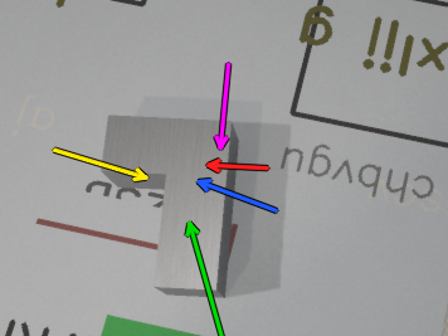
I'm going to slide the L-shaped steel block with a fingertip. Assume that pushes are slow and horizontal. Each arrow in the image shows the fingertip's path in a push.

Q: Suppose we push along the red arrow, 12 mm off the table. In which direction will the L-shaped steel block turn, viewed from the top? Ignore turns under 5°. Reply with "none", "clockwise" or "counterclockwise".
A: counterclockwise
